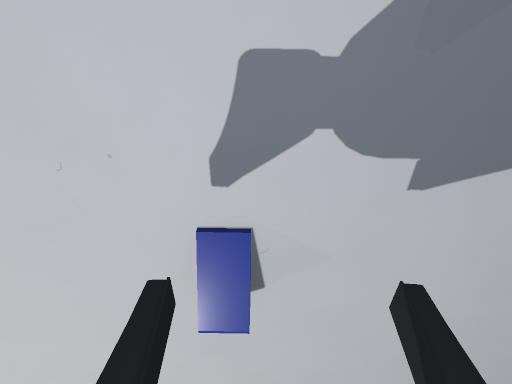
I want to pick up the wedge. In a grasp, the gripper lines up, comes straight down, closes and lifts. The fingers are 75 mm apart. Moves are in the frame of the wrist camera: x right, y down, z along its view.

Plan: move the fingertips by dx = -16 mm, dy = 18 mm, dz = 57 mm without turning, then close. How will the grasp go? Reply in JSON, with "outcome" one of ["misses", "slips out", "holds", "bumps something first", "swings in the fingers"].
{"outcome": "holds"}

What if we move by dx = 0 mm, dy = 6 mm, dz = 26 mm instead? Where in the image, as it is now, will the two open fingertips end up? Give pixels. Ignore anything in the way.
(188, 285) and (368, 289)

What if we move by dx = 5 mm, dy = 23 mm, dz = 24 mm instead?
(200, 330) and (383, 333)

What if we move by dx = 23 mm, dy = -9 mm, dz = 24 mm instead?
(242, 250) and (425, 253)

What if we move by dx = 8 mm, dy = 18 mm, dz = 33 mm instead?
(208, 309) and (380, 312)

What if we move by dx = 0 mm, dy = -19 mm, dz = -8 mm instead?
(167, 239) and (404, 243)

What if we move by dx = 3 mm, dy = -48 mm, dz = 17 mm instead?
(191, 153) and (383, 157)
